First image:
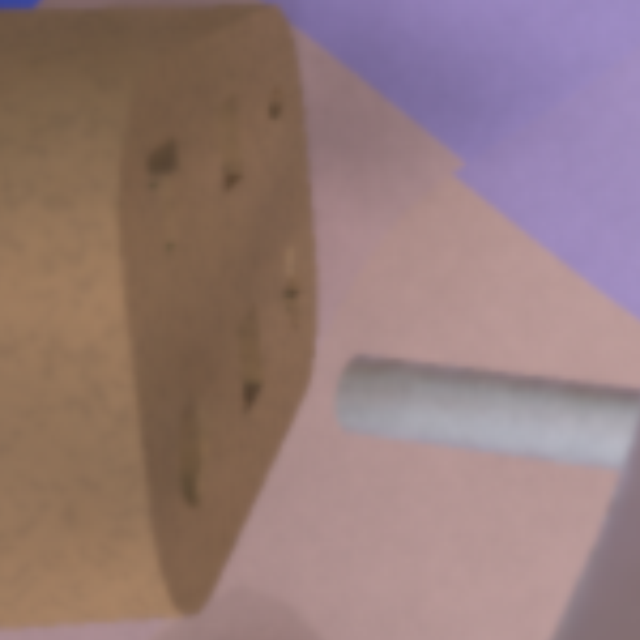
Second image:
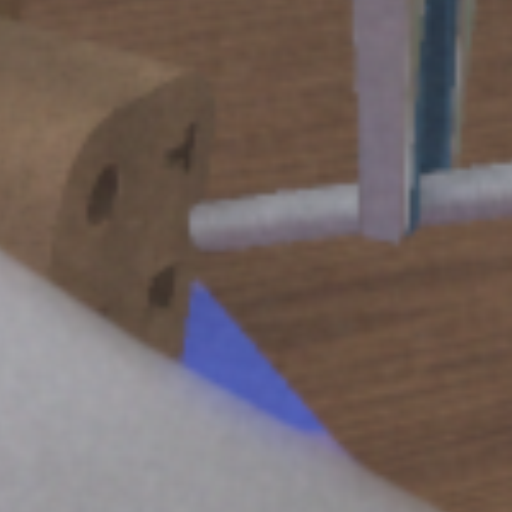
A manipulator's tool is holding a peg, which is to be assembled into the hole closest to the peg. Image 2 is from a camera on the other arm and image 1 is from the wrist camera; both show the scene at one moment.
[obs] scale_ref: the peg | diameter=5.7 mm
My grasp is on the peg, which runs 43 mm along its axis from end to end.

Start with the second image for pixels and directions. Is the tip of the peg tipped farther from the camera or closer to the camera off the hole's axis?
farther
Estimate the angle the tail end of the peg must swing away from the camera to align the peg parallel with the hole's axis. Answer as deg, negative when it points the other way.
+11.6
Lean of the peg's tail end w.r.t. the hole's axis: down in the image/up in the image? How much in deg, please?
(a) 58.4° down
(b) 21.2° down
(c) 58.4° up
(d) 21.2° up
d
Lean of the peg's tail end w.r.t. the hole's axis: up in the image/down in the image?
up
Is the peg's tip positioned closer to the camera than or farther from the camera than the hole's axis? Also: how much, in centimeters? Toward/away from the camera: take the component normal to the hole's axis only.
farther, 0.34 cm
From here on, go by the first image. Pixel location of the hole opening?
x=194, y=449
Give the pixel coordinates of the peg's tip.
x=356, y=393
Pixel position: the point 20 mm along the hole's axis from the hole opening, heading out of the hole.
x=479, y=434
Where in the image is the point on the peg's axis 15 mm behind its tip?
x=547, y=418
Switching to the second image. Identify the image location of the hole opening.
x=105, y=197
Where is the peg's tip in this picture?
x=202, y=227
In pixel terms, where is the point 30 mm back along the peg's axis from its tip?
x=444, y=197
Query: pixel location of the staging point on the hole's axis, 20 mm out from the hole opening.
x=260, y=246
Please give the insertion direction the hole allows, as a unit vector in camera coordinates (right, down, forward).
[-0.79, -0.29, 0.54]
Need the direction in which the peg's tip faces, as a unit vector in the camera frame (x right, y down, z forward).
[-0.73, 0.10, 0.68]
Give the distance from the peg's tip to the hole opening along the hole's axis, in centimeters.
1.13 cm
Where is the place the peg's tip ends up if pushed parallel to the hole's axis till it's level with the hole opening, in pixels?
x=117, y=200
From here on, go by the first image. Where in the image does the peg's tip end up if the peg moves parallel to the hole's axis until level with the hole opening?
x=194, y=401
